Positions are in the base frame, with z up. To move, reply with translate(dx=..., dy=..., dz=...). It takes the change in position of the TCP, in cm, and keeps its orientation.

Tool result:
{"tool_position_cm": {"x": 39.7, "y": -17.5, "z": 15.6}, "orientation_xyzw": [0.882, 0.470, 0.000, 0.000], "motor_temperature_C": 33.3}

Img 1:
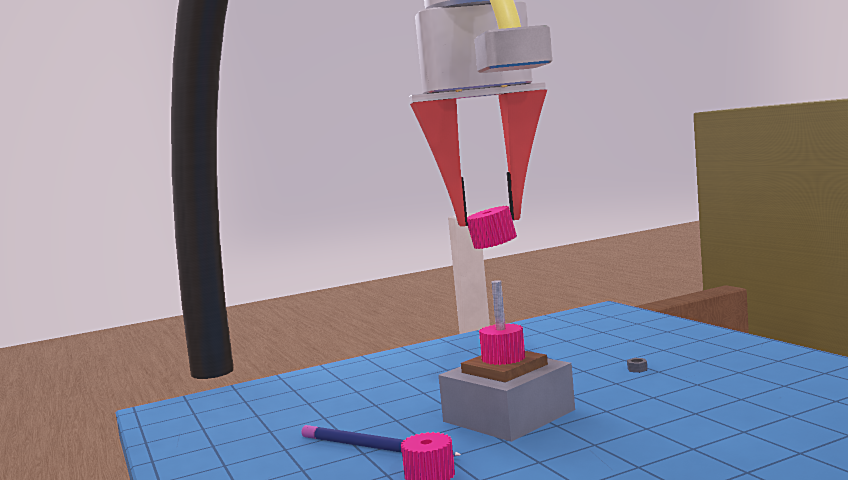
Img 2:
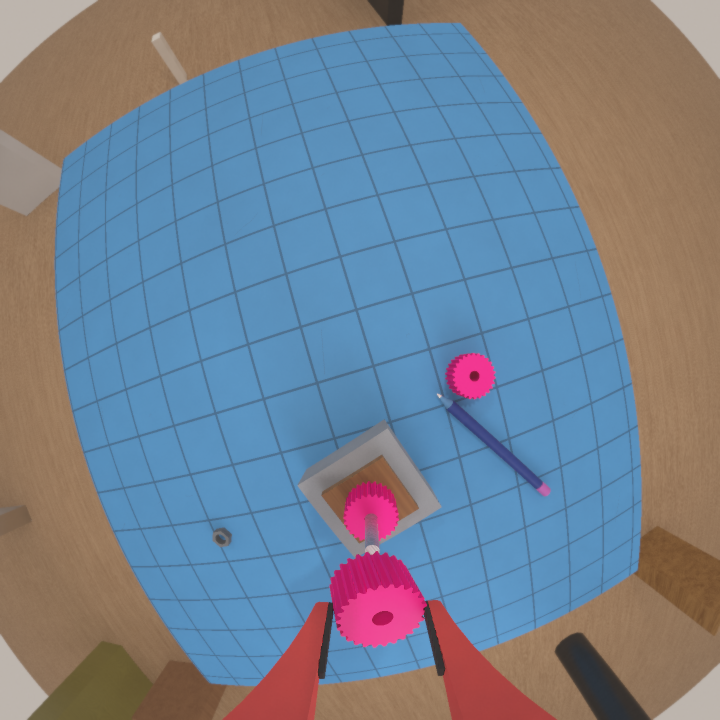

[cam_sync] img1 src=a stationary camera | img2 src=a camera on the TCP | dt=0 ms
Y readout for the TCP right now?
-17.5
